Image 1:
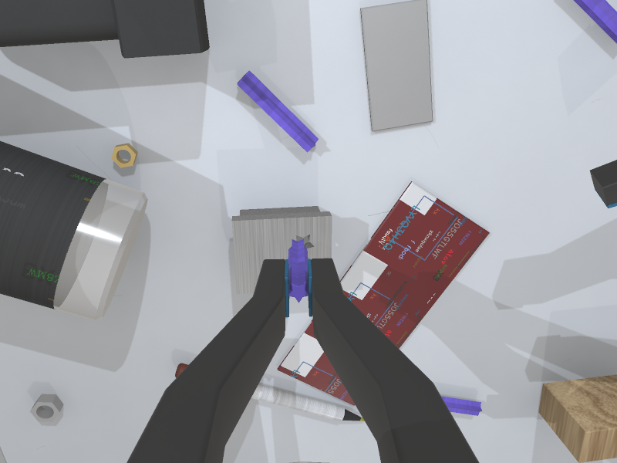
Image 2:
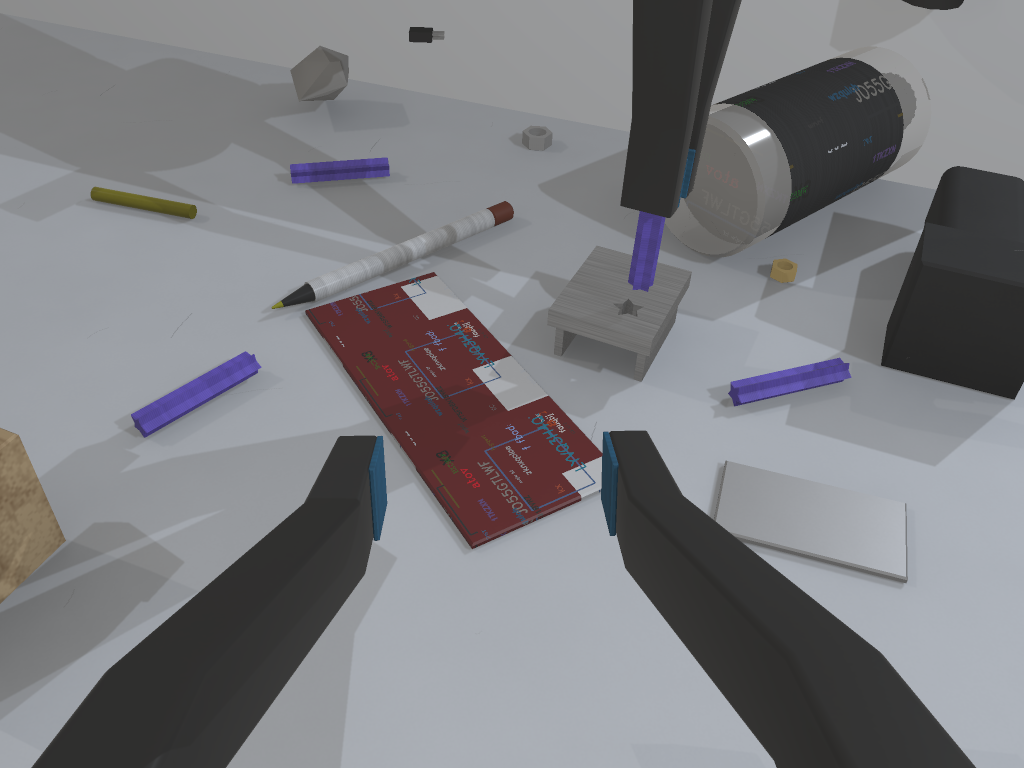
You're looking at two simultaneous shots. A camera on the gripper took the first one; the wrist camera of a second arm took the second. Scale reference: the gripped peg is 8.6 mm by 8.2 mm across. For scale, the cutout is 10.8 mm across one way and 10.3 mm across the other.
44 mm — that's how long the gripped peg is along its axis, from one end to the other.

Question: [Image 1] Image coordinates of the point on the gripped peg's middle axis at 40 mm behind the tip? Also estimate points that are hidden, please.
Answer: (298, 287)

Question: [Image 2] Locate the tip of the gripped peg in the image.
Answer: (640, 286)

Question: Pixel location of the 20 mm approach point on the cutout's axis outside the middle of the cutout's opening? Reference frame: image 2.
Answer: (635, 259)

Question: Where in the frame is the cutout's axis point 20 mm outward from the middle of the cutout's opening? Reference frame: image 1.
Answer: (308, 261)

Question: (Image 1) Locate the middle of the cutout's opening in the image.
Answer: (303, 243)

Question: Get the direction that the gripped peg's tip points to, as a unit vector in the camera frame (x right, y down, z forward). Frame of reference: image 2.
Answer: [-0.07, 0.81, 0.58]

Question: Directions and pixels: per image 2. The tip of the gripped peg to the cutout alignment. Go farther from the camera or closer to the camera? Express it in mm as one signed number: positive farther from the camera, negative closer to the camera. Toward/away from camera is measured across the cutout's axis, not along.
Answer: -3

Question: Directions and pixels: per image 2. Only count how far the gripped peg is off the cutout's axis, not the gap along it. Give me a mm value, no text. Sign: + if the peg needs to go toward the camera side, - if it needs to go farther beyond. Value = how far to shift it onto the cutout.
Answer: 3

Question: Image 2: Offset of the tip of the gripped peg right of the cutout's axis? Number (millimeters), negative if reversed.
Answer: 3

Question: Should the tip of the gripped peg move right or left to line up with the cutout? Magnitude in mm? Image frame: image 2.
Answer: Left, 3 mm

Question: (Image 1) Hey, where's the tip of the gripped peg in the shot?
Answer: (297, 246)

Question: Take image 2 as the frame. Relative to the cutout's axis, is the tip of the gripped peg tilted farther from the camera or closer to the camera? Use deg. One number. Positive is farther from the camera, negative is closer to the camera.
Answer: -5.7

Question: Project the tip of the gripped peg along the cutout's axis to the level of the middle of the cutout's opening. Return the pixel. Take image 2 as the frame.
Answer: (637, 304)

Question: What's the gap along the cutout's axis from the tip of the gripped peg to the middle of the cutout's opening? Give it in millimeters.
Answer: 8 mm

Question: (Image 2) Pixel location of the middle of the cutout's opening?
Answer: (628, 308)

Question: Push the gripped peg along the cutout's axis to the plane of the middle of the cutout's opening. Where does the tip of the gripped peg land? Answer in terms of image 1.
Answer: (296, 239)

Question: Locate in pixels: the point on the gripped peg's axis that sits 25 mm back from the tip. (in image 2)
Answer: (652, 219)

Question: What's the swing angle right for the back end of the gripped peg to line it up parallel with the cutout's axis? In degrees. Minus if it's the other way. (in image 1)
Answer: 5.7

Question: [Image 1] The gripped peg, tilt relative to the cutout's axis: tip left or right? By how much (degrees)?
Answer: Right, 5.7°
